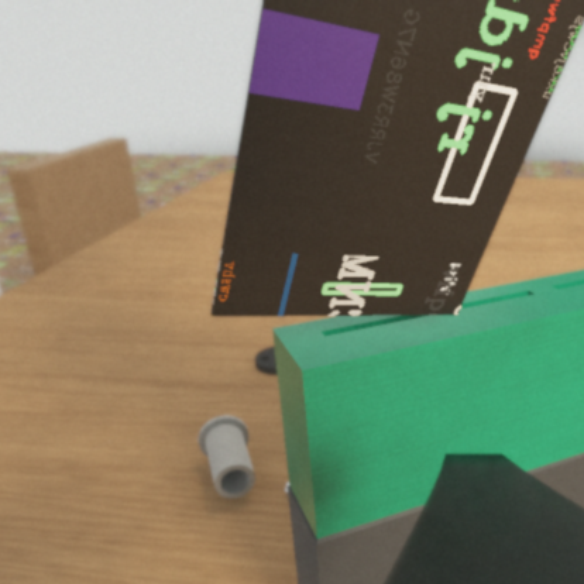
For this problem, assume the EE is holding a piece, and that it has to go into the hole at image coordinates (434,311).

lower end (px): (345,315)
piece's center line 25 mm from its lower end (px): (378,208)
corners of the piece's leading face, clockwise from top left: (217,314), (450,313), (452,315), (218,317)
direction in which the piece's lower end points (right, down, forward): [-0.31, 0.76, 0.57]
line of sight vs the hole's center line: 67°
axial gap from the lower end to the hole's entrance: 9 mm
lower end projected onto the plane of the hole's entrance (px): (347,353)

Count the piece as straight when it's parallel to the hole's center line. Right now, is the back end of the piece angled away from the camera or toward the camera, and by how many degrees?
Toward the camera, 12 degrees

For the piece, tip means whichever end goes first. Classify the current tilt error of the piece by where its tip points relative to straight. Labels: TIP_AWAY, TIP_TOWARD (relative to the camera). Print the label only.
TIP_AWAY

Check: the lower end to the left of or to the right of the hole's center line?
left

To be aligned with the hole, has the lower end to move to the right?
yes

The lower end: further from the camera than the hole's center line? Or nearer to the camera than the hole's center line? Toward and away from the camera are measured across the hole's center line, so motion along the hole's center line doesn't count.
nearer

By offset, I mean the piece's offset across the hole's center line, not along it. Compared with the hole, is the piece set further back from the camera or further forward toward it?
Further forward

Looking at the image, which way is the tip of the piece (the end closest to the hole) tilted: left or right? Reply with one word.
left

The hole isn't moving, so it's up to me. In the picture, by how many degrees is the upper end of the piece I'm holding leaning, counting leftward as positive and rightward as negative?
-18°

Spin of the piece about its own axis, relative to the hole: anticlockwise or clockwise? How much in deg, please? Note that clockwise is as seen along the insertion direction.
0°
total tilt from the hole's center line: 21°
